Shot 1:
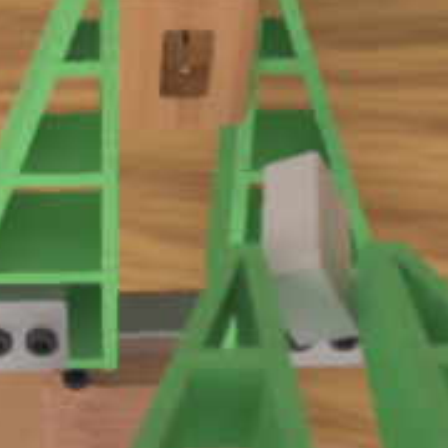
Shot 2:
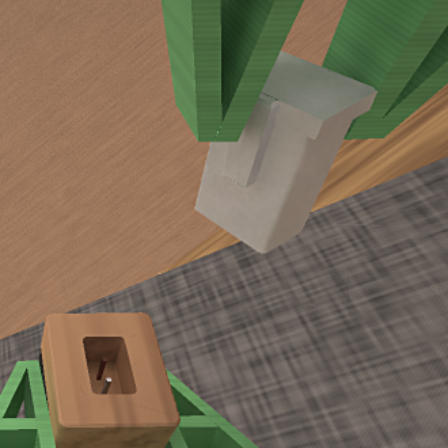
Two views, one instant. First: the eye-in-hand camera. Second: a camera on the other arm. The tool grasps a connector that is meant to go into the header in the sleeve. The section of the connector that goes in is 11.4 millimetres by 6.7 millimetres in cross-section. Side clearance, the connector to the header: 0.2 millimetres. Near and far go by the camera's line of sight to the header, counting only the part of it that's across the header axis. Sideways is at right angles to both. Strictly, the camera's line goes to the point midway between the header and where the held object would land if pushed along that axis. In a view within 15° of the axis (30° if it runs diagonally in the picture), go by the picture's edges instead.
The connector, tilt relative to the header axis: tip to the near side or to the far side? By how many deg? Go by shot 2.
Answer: 5 degrees to the far side
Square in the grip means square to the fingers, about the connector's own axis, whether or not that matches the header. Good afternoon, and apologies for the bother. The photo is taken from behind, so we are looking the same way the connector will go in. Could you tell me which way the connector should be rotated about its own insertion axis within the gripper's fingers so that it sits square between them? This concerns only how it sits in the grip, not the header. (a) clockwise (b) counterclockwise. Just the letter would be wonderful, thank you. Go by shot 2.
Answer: a
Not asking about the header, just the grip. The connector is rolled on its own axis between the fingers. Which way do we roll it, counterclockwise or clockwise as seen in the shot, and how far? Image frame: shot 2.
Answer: Clockwise, 30°
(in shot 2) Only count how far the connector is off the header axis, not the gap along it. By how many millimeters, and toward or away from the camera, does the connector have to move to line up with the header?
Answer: 8.1 mm toward the camera.
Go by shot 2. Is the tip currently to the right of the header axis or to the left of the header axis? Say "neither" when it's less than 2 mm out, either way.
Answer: right
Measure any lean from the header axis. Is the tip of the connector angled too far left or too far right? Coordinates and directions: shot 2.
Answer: Too far right
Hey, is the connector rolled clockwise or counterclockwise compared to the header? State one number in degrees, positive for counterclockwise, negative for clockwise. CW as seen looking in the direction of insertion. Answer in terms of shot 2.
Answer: 29
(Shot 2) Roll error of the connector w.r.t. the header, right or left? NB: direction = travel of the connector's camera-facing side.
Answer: right
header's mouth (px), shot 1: (186, 64)
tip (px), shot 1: (307, 188)
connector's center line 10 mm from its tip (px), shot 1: (307, 252)
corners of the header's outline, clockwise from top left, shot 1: (162, 30), (215, 29), (208, 97), (159, 98)
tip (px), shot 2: (245, 220)
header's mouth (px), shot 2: (108, 364)
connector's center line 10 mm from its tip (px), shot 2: (269, 150)
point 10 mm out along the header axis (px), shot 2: (122, 324)
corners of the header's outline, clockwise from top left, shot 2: (81, 336), (123, 336), (137, 393), (92, 394)
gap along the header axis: 27.0 mm
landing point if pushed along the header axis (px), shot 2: (179, 351)
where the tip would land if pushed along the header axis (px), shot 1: (276, 49)
